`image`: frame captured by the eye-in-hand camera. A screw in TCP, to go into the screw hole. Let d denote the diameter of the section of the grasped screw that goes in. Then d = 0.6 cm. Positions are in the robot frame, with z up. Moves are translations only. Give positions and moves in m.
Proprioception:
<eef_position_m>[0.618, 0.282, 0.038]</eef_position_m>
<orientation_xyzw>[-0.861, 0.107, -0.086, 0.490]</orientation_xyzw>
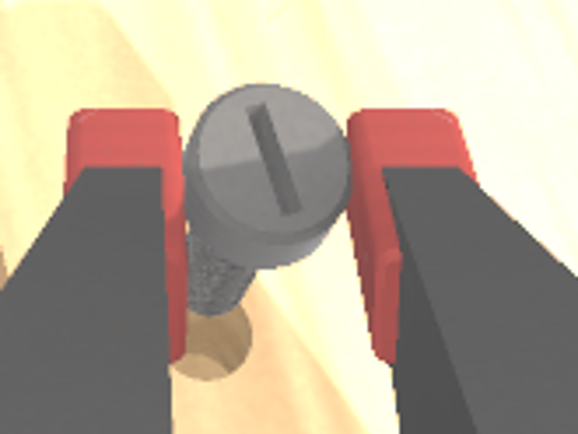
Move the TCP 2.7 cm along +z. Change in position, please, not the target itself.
[0.000, 0.000, 0.027]
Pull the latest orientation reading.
[-0.861, 0.107, -0.086, 0.490]
